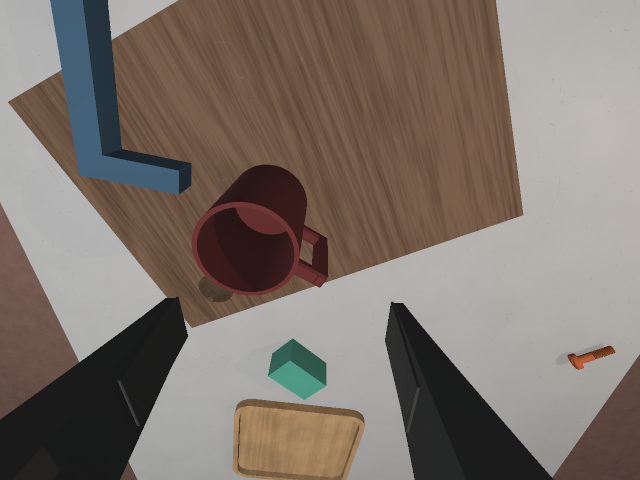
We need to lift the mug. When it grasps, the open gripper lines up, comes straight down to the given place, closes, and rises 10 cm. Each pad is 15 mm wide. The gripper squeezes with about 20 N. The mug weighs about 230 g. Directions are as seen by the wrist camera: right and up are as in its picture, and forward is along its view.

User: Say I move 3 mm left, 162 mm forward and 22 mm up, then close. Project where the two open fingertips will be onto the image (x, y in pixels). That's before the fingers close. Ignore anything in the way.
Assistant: (268, 240) and (339, 241)

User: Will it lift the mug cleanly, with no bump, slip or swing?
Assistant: Yes

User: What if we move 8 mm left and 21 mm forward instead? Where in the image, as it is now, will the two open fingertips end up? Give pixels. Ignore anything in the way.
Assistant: (189, 301) and (352, 305)

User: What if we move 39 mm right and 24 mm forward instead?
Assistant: (319, 300) and (479, 304)

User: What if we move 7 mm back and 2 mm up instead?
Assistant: (171, 316) and (393, 321)

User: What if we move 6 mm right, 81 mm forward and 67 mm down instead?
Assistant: (260, 399) and (366, 402)

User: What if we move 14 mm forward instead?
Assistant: (202, 306) and (378, 310)

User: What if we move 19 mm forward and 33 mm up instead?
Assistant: (207, 208) and (375, 212)

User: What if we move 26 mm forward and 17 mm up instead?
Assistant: (215, 254) and (372, 258)
